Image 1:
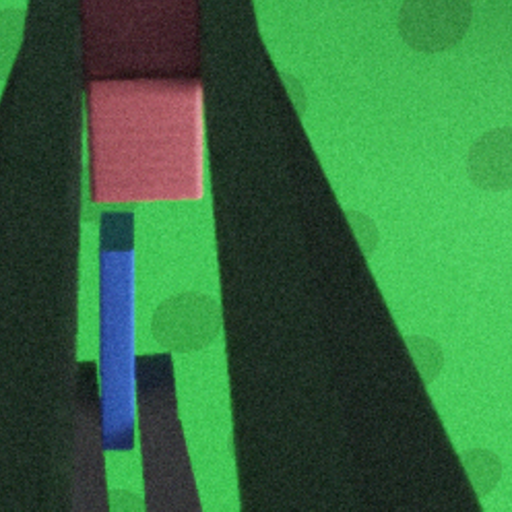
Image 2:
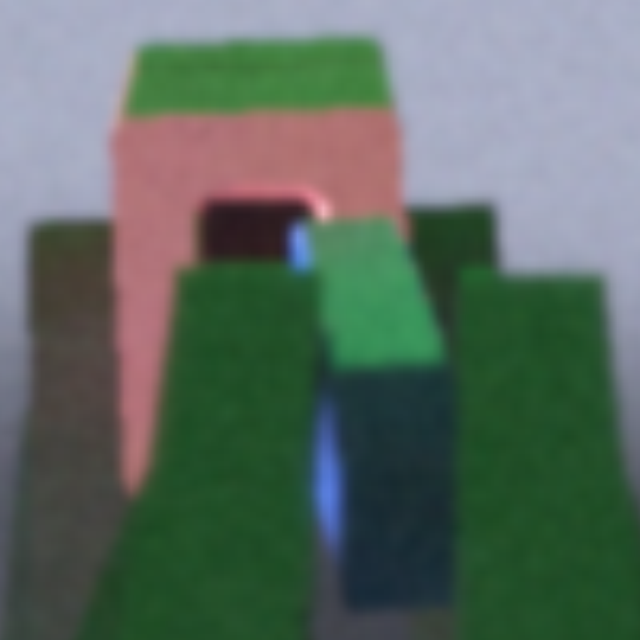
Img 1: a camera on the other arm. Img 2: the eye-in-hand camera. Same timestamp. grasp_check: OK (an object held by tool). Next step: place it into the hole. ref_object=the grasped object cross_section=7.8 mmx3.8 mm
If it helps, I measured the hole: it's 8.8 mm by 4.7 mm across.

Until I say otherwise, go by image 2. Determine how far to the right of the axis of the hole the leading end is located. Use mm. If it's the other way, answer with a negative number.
3.2

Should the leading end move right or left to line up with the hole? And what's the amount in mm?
Left, 3.2 mm

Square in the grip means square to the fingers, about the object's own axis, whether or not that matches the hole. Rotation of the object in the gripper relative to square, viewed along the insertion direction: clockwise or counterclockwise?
Counterclockwise

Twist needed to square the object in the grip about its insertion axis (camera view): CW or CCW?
CW

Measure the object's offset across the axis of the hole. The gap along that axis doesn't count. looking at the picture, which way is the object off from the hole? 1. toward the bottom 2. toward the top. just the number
2

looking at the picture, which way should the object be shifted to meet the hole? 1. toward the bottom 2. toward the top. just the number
1

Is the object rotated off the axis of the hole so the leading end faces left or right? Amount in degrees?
Left, 1.9 deg

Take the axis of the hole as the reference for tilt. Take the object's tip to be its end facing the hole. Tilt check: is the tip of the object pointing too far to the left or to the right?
left
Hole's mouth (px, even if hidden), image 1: [145, 162]
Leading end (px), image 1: [116, 230]
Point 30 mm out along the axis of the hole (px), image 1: [152, 395]
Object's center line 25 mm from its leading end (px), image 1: [117, 418]
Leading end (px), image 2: [351, 321]
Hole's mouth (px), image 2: [263, 307]
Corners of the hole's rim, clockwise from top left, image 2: [197, 198], [320, 193], [328, 414], [207, 420]
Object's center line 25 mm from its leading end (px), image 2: [394, 478]
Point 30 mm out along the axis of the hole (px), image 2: [261, 488]
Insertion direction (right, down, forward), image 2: [-0.07, -0.19, 0.98]
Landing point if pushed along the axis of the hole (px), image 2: [346, 277]
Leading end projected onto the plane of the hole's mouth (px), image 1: [113, 158]
